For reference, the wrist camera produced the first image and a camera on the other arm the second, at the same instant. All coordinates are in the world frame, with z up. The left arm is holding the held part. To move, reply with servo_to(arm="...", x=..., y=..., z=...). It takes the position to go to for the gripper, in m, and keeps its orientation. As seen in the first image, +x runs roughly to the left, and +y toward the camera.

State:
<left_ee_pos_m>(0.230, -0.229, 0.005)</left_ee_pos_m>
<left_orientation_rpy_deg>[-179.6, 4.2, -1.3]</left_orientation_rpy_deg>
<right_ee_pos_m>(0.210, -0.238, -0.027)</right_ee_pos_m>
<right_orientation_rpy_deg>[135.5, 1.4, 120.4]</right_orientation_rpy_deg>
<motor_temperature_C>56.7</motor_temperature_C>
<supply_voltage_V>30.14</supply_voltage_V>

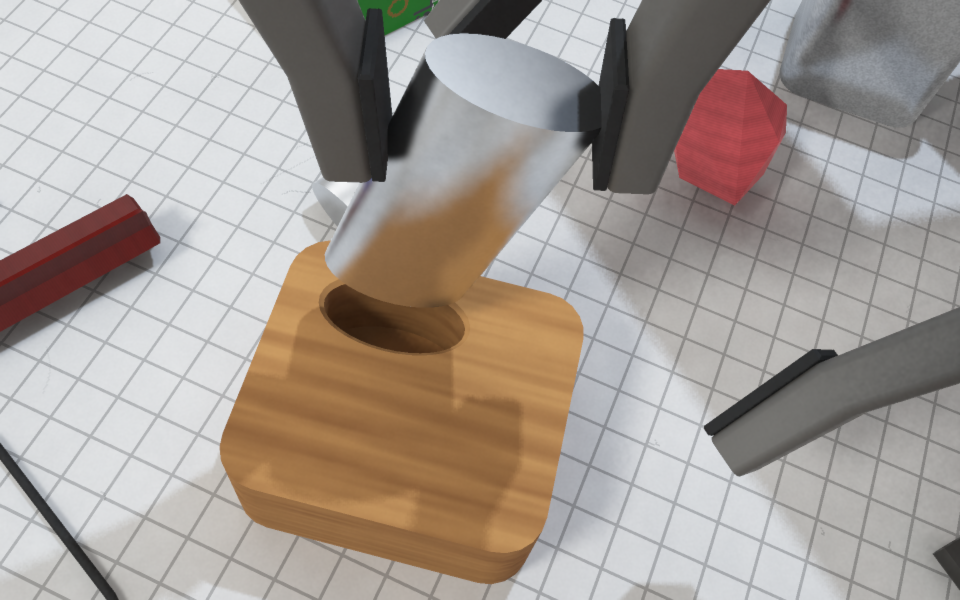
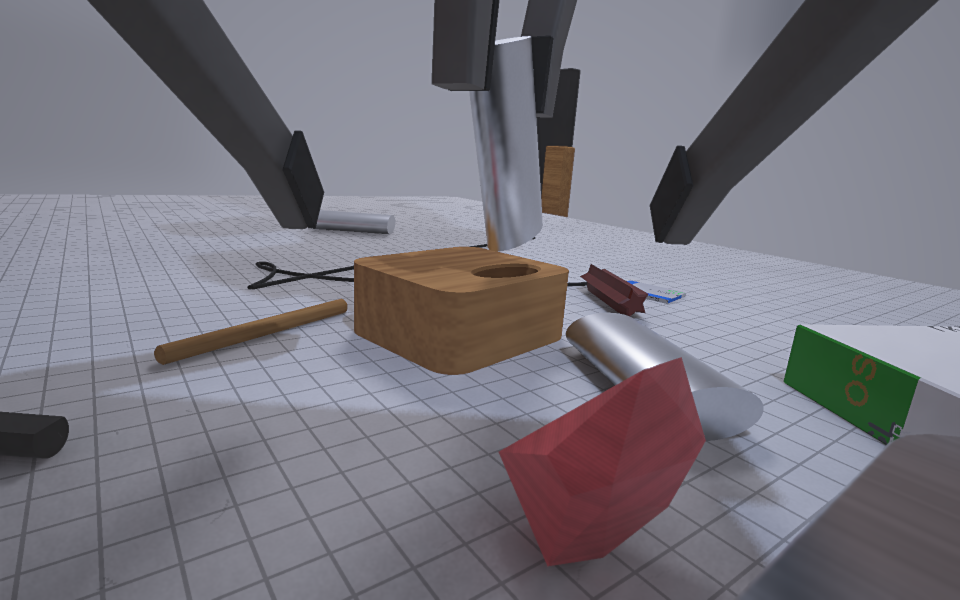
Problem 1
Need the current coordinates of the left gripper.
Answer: (0.230, -0.229, 0.005)
